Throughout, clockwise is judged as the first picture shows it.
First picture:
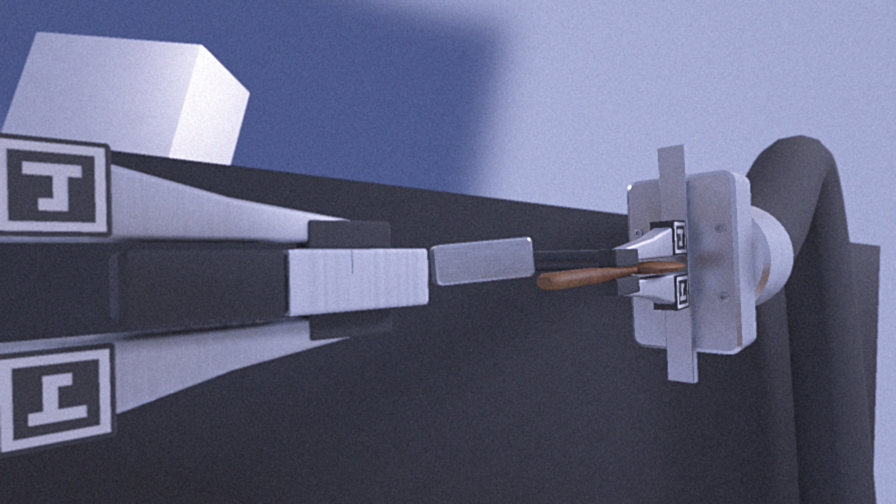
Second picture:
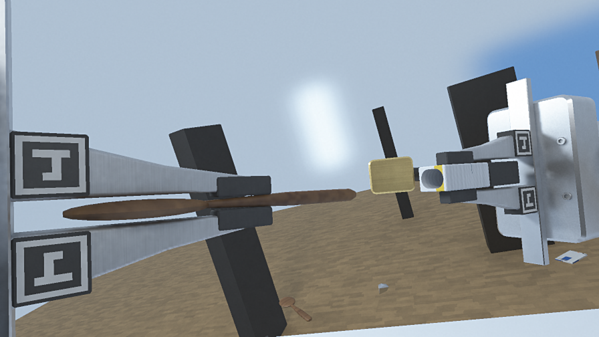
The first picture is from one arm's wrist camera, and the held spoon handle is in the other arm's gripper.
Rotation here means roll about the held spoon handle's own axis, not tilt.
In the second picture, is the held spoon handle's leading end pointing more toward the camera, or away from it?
away

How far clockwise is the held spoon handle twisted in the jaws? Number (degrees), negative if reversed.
0
